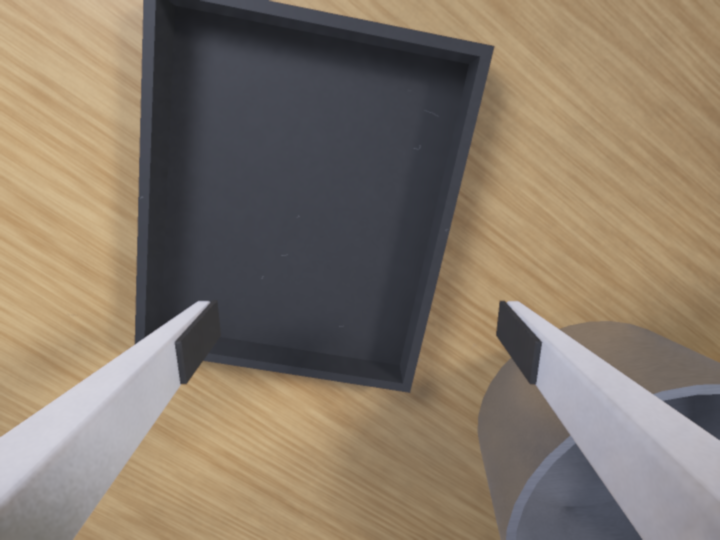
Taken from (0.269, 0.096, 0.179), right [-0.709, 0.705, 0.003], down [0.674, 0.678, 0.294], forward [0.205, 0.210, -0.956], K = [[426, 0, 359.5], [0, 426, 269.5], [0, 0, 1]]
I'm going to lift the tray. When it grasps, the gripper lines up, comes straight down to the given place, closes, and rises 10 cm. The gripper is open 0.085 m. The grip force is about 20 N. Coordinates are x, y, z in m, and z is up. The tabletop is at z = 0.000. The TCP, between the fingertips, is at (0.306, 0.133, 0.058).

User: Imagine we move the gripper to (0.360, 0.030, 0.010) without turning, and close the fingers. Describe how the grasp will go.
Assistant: It's held firmly, and lifts cleanly.

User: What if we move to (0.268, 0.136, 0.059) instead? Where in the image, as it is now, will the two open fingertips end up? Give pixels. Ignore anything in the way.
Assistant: (314, 239) and (608, 240)

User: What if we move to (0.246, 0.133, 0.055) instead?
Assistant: (357, 177) and (655, 177)

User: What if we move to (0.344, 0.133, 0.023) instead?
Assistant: (186, 344) and (396, 344)

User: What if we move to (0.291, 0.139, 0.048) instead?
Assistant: (273, 286) and (535, 286)
